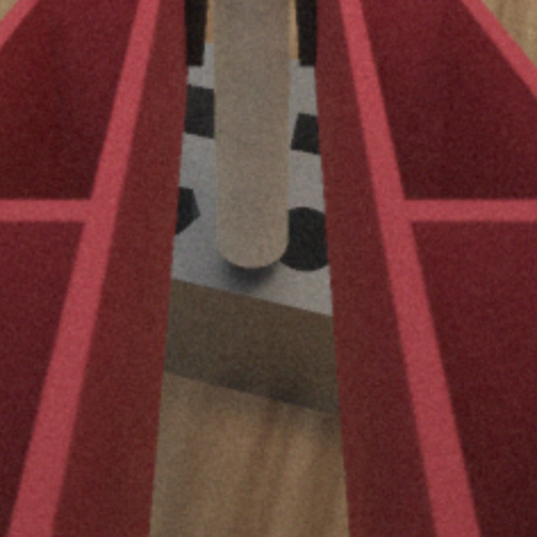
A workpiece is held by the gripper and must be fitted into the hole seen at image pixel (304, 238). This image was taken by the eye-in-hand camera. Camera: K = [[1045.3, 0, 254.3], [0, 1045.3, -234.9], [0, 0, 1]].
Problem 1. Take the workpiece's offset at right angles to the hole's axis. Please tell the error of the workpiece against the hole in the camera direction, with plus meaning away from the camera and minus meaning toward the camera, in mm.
-4.0 mm
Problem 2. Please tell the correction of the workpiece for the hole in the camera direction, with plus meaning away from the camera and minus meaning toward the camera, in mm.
+4.0 mm
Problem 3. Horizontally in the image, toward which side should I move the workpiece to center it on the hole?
The right.
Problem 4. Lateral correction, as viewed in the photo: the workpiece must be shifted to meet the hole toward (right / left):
Right
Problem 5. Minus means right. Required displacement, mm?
-7.6 mm
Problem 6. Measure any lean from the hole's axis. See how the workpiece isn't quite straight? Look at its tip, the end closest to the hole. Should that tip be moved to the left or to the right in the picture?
Left
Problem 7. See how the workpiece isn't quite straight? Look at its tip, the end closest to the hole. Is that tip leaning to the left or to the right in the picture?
Right
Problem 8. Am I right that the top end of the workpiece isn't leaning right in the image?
Yes
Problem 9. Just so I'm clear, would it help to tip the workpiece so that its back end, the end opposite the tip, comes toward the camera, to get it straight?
Yes
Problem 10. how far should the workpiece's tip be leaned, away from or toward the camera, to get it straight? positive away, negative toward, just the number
+13.4°
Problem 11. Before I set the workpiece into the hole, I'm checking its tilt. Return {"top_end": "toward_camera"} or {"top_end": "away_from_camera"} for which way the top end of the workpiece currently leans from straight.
{"top_end": "away_from_camera"}
